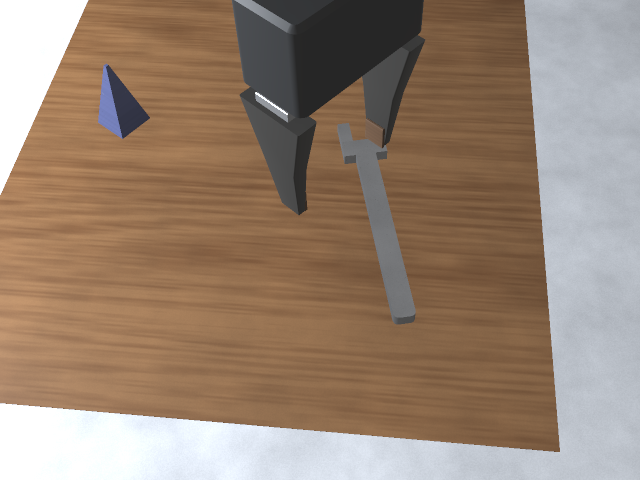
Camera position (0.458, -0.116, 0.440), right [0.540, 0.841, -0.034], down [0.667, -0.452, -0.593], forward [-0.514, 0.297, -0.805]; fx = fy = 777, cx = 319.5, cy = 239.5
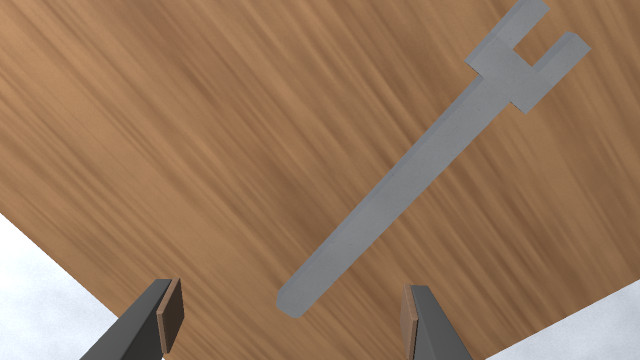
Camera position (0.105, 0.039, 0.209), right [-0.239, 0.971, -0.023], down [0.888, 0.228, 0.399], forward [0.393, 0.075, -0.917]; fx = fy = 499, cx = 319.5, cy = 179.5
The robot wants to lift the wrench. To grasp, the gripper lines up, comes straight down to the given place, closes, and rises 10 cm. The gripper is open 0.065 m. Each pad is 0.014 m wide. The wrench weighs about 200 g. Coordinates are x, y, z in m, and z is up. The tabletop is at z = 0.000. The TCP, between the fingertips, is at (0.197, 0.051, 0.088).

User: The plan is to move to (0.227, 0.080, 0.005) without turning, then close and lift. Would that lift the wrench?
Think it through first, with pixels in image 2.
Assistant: Open fingertips: (282, 254) and (418, 258)
Their height above the table: 0.005 m
Way in: clear.
The fingers overlap it by 0.004 m from their tips.
Width at the pads: 0.027 m
Once gripped, the pads press on it head-on.
Weight: about 200 g
Center of mass: (417, 169), 0.057 m horizontally from the middle of where it's gripped
The pads can hold that.
Answer: Yes.
